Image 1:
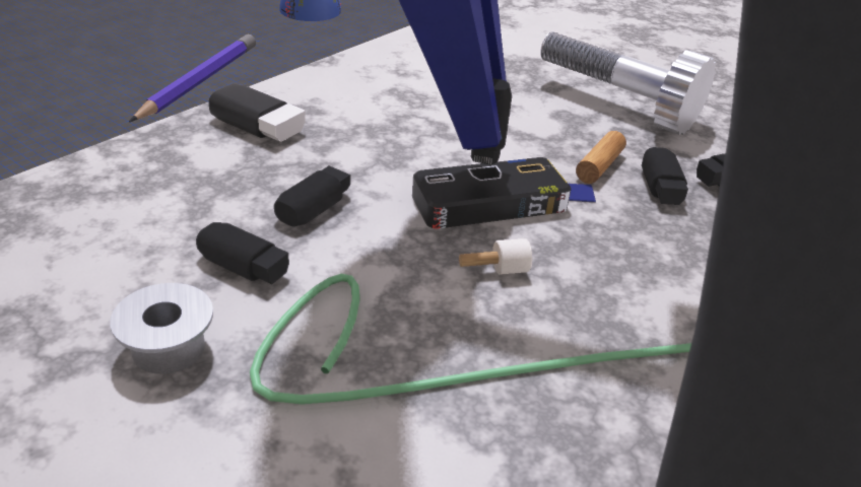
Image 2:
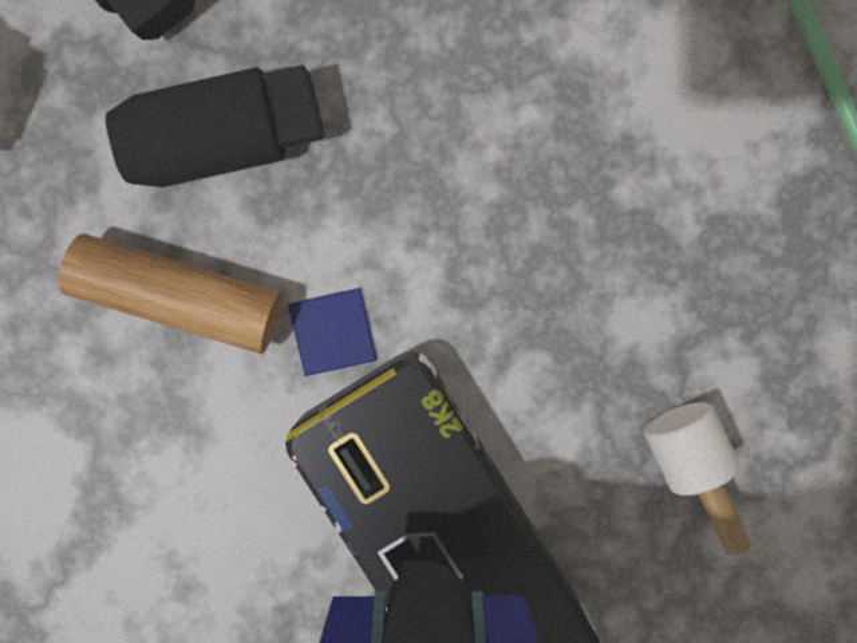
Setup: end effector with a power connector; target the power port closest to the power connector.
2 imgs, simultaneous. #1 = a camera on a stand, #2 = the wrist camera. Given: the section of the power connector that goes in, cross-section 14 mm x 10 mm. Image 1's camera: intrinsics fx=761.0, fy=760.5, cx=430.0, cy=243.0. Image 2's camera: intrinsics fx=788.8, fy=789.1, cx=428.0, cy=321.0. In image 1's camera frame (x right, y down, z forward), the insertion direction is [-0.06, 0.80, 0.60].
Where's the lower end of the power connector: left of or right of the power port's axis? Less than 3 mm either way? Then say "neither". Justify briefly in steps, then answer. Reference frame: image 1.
Tip at [484, 158], power port at [486, 173]
Gap along the axis ≈ 8.7 mm
Pushed straight in, it lands at [482, 173]
Its miss has a component of 3.4 px left
Scale that way ≈ 1.97 px/mm
Offset = 3.4 / 1.97 = 1.7 mm
So: neither

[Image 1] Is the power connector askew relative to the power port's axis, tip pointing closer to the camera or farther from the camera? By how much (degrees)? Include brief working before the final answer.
Tip at [484, 158]
30 mm back along its center line: [491, 104]
If it were straight, that would be at [491, 104]
The difference has a component of 0.0 px closer to the camera
At about 0.93 px/mm, that's 0.0 / 0.93 = 0.0 mm
Its tail end leans asin(0.0 / 30) = 0° that way
So: 0 degrees

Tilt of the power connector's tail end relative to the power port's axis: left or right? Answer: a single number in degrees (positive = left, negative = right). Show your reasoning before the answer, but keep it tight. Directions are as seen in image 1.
Tip at [484, 158]
30 mm back along its center line: [491, 104]
If it were straight, that would be at [491, 104]
The difference has a component of 0.0 px left
At about 2.1 px/mm, that's 0.0 / 2.1 = 0.0 mm
Its tail end leans asin(0.0 / 30) = 0° that way
So: 0

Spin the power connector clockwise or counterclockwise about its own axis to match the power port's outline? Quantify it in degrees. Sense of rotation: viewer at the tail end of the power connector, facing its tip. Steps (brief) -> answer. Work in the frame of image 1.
Across its tip, its midline runs from [471, 156] to [498, 161]
Matched to the power port, that would run from [471, 160] to [497, 157]
So it's rolled about 32° clockwise
So: 32 degrees counterclockwise

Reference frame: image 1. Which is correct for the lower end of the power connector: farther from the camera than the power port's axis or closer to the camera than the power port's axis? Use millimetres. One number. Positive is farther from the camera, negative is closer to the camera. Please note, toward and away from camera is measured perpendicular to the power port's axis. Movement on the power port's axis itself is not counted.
-0.8

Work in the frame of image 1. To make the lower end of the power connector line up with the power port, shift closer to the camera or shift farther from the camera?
Farther
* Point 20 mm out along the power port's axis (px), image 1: [490, 138]
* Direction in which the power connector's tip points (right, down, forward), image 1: [-0.06, 0.80, 0.60]
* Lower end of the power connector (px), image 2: [428, 595]
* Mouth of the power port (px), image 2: [423, 569]
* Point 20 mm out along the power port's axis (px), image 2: [422, 613]
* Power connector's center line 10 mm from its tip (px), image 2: [428, 618]
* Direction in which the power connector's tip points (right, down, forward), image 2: [0.00, -0.08, 1.00]
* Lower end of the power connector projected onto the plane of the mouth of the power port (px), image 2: [428, 577]
